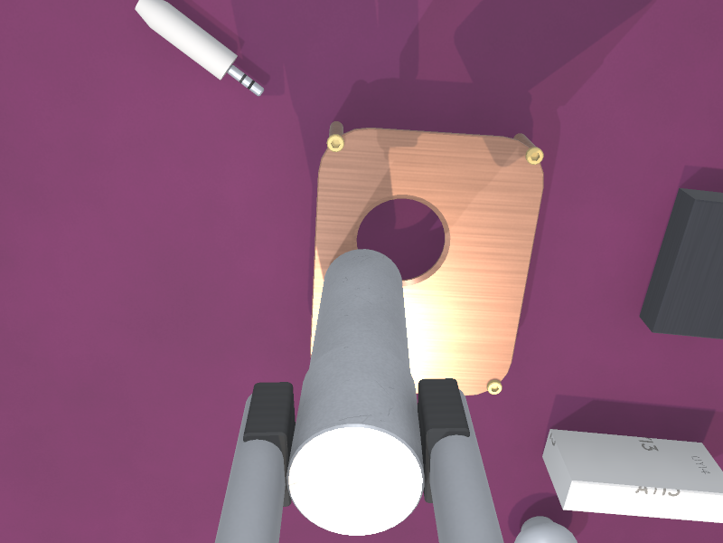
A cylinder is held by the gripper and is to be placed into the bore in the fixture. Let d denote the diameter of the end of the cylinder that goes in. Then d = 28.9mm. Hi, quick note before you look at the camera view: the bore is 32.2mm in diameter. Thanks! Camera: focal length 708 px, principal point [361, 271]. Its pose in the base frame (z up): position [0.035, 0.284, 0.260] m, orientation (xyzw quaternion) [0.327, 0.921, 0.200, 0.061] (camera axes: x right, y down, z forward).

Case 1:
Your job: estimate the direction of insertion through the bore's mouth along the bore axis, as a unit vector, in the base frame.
[0.00, 0.00, -1.00]

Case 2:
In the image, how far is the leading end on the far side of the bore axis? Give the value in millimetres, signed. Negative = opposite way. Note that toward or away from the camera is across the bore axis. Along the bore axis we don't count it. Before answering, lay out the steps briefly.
Leading end at [363, 283], bore at [401, 241]
Gap along the axis ≈ 1.9 mm
Pushed straight in, it lands at [362, 281]
Its miss has a component of 35.2 px away from the camera
Scale that way ≈ 2.5 px/mm
Offset = 35.2 / 2.5 = 14.1 mm
=> 14.1

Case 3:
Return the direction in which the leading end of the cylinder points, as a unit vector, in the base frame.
[-0.01, 0.04, -1.00]

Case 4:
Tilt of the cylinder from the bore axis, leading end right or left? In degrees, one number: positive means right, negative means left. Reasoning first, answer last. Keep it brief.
Leading end at [363, 283]
50 mm back along its center line: [360, 349]
If it were straight, that would be at [366, 353]
The difference has a component of 5.4 px left
At about 3.29 px/mm, that's 5.4 / 3.29 = 1.6 mm
Its tail end leans asin(1.6 / 50) = 2° that way, so its leading end points right
=> 2

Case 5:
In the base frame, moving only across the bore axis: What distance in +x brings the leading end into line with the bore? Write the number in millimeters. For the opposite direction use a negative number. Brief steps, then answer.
Move right ≈ 15.5 mm, along [-0.85, 0.53, 0.00]
Move away from the camera ≈ -14.1 mm, along [0.53, 0.85, 0.00]
x: 15.5 × -0.85 + -14.1 × 0.53 = -20.6 mm
=> -20.6

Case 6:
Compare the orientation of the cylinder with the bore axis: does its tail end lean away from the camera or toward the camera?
Toward

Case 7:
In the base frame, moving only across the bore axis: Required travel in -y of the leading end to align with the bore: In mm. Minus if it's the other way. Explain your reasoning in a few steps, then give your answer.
Move right ≈ 15.5 mm, along [-0.85, 0.53, 0.00]
Move away from the camera ≈ -14.1 mm, along [0.53, 0.85, 0.00]
y: 15.5 × 0.53 + -14.1 × 0.85 = -3.8 mm
=> 3.8
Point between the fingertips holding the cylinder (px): [356, 415]
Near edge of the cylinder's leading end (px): [359, 252]
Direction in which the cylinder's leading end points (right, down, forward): [0.02, -0.39, 0.92]
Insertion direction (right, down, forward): [-0.02, -0.41, 0.91]
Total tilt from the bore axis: 3 degrees
